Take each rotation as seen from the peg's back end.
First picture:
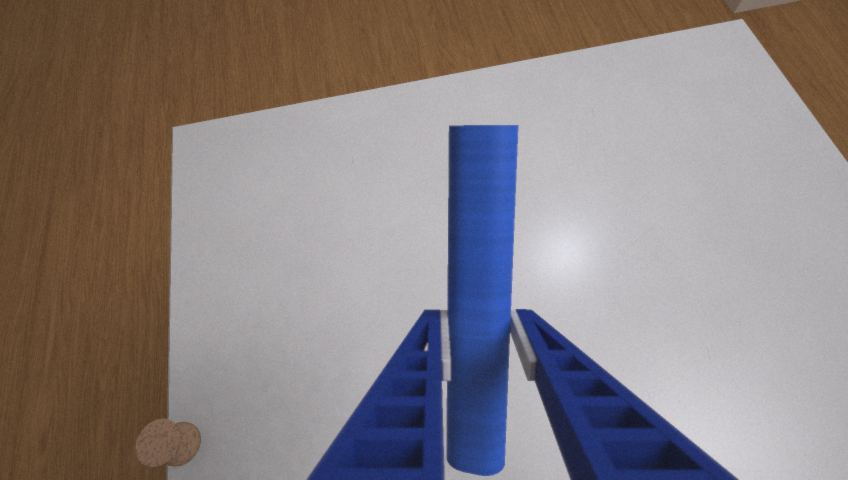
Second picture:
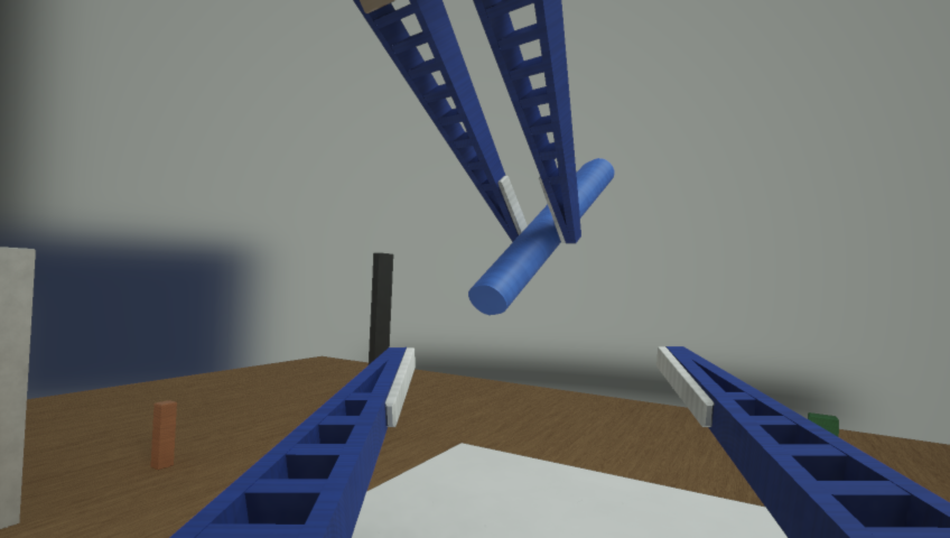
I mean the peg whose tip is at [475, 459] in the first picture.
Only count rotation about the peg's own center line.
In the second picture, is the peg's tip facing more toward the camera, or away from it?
toward
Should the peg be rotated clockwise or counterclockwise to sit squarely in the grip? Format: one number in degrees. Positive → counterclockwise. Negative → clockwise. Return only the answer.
16
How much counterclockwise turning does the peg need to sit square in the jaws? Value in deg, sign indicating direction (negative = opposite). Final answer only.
16
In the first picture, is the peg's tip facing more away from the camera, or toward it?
away
